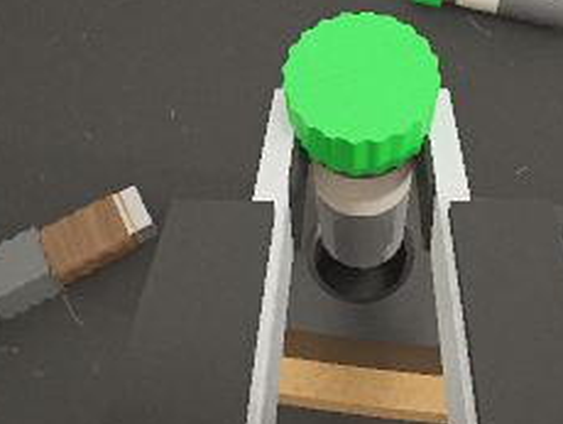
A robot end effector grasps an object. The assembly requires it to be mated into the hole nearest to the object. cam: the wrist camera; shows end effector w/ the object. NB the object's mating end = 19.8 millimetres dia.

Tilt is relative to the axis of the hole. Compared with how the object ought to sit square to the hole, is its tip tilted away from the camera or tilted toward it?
Away from the camera
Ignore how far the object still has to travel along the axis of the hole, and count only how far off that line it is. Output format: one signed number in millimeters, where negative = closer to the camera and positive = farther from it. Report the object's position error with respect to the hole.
2.0
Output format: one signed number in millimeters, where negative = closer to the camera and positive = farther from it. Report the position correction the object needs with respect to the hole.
-2.0
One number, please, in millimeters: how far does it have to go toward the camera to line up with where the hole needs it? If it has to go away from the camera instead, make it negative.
+2.0 mm
